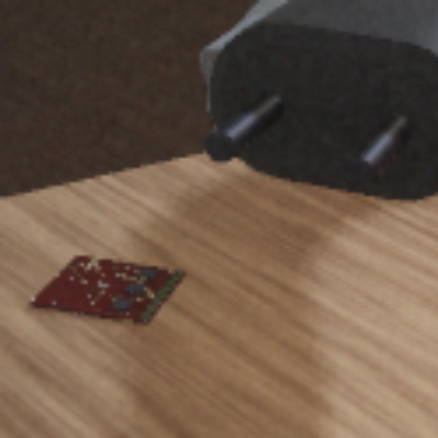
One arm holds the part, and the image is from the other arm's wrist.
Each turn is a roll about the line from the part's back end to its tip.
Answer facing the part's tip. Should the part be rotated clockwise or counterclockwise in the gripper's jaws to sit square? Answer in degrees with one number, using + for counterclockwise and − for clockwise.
14
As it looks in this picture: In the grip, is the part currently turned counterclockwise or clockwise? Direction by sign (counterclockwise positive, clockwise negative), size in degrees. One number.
-14
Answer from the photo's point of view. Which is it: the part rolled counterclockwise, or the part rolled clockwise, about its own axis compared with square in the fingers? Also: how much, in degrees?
clockwise, 14 deg
